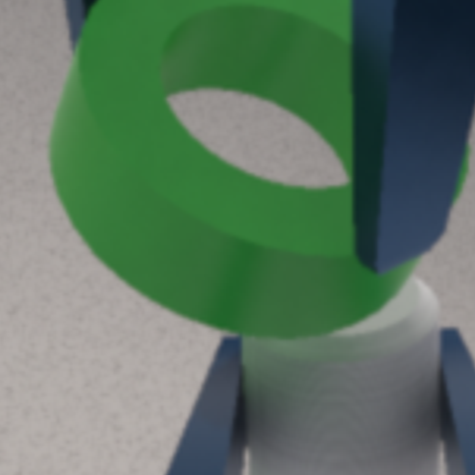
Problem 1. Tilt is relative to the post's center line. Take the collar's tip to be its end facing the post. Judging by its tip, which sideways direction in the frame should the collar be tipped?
Right
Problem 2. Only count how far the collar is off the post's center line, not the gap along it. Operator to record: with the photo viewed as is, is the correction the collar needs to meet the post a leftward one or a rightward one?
Rightward
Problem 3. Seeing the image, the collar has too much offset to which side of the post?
The left
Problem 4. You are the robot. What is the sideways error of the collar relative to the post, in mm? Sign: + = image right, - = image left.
-9.9 mm
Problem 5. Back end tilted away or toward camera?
toward
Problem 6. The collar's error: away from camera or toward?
Toward the camera.
